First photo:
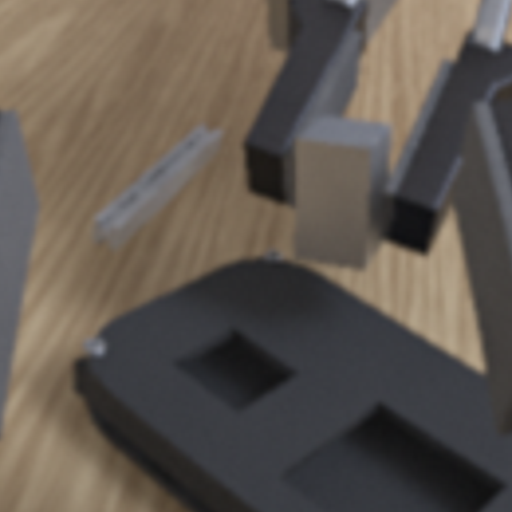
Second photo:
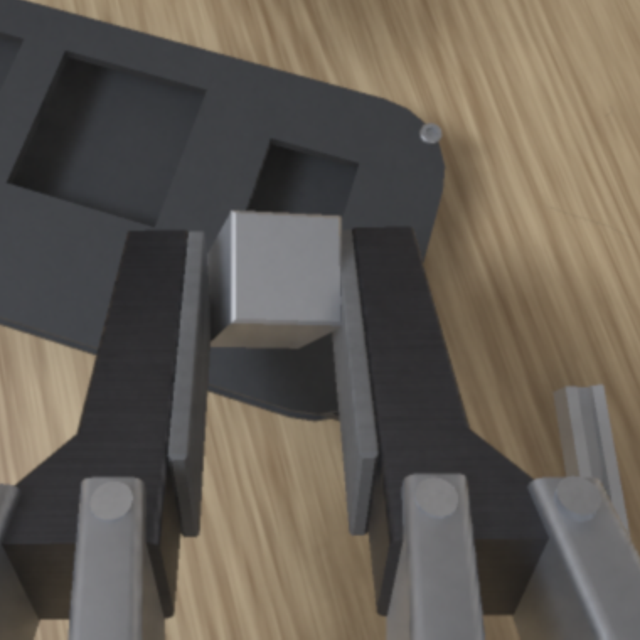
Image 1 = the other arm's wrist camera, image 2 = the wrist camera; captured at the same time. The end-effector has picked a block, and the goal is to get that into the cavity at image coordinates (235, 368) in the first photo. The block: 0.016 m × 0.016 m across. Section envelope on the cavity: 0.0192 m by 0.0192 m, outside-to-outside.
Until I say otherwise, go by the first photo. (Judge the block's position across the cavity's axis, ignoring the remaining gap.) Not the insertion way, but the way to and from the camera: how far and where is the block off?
24.5 mm too far from the camera
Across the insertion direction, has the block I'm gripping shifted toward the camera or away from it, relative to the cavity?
It has shifted away from the camera.
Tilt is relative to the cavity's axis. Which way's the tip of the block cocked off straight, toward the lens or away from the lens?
Toward
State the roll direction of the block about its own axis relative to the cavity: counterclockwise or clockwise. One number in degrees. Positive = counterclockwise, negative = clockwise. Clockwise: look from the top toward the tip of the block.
18
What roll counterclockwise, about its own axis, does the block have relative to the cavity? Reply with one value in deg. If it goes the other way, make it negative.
18
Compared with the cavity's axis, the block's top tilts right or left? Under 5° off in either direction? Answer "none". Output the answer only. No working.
left
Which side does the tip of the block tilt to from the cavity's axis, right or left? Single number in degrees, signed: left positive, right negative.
-10
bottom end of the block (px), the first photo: x=340, y=251
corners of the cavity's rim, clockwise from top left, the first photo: x=170, y=361, x=233, y=327, x=299, y=373, x=237, y=413
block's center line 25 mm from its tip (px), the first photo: x=344, y=143
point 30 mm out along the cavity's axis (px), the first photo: x=259, y=251
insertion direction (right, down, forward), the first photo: [-0.15, 0.89, 0.44]
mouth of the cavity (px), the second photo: x=301, y=191
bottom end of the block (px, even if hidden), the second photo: x=252, y=301
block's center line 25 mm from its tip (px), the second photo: x=283, y=271
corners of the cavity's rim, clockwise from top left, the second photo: x=270, y=137, x=359, y=163, x=333, y=247, x=242, y=220
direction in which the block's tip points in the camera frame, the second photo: [-0.19, 0.24, 0.95]
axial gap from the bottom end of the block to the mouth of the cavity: 18.6 mm
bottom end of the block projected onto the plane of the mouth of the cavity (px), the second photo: x=254, y=324
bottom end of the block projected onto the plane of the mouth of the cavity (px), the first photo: x=323, y=317
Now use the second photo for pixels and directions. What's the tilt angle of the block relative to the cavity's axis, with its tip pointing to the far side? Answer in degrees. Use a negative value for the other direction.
4
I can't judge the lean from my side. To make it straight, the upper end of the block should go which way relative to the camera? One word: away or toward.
away
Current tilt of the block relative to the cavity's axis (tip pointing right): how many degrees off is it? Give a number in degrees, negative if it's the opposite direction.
-12
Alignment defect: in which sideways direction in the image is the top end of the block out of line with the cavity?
Right
